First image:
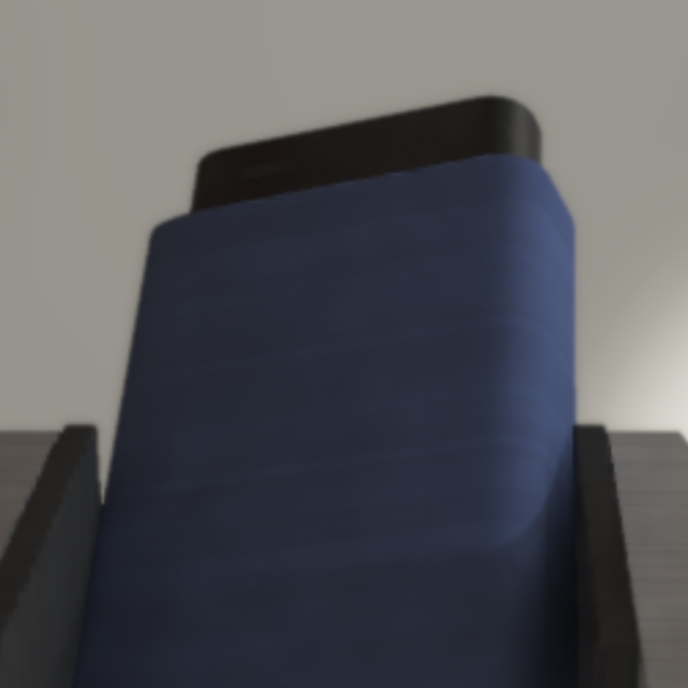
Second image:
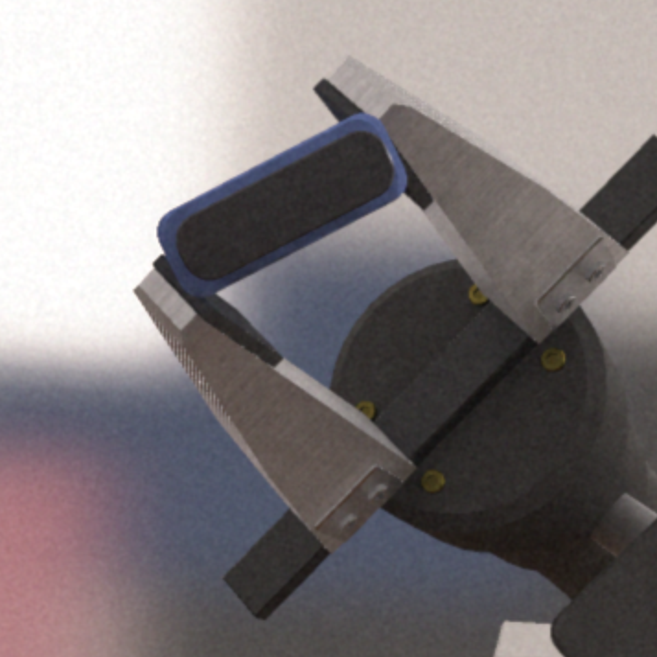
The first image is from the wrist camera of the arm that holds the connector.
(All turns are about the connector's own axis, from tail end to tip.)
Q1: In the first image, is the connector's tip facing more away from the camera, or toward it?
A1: Away

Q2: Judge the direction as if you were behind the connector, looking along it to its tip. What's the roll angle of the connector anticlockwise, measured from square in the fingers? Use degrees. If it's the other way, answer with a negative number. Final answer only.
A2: 20

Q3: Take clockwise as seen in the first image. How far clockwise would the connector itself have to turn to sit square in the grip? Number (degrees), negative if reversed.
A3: 20
